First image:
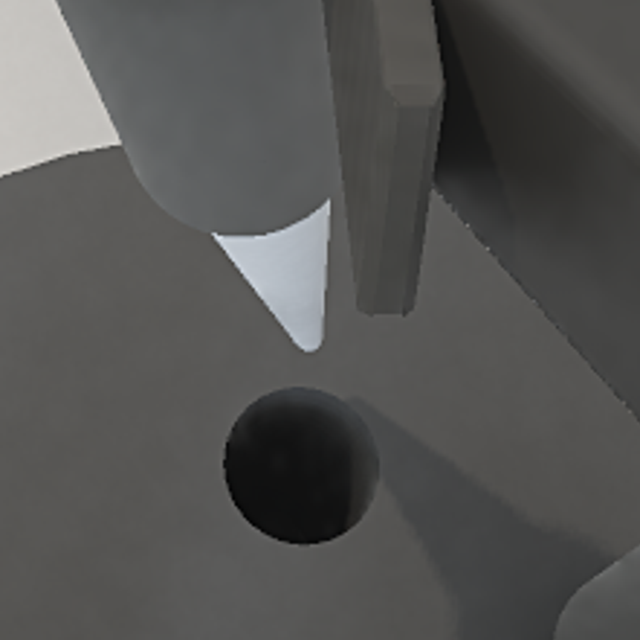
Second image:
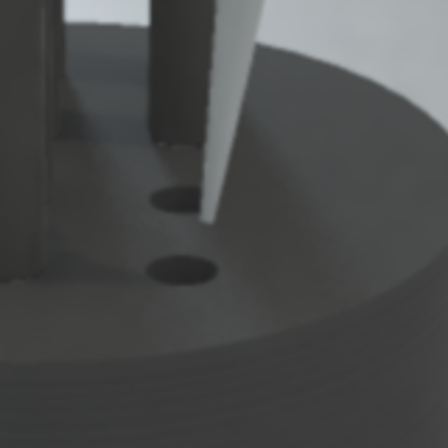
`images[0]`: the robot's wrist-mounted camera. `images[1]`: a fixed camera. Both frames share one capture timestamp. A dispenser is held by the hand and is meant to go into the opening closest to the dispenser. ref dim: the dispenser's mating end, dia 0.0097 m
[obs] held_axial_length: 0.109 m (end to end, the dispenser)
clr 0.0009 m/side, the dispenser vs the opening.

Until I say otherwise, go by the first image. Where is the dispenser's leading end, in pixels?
[308, 337]
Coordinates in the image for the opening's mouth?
[301, 465]
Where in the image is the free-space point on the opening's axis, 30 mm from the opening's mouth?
[344, 383]
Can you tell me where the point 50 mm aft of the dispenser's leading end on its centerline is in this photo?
[248, 141]
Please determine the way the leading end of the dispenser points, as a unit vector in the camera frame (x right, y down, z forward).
[0.16, 0.37, 0.92]
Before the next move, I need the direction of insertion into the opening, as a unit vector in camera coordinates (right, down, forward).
[0.00, 0.37, 0.93]
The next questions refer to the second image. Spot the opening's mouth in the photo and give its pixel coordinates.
[182, 270]
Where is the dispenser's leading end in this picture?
[207, 220]
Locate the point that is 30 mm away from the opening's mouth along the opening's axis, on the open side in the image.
[183, 91]
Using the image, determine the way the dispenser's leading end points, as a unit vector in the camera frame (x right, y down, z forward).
[-0.13, 0.94, 0.31]
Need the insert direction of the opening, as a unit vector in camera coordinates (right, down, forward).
[0.01, 0.93, 0.38]
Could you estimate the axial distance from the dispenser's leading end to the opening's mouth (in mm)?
11 mm
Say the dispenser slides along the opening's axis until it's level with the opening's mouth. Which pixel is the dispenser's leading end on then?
[206, 286]
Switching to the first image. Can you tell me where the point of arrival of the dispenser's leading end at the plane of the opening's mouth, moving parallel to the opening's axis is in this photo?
[294, 369]
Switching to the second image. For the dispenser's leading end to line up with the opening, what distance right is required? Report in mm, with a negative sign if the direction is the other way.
-4
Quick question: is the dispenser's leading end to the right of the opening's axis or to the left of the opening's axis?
Right
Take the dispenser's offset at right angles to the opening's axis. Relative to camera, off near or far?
Near
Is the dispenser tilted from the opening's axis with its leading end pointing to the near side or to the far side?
Near side
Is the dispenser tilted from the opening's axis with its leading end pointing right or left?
Left
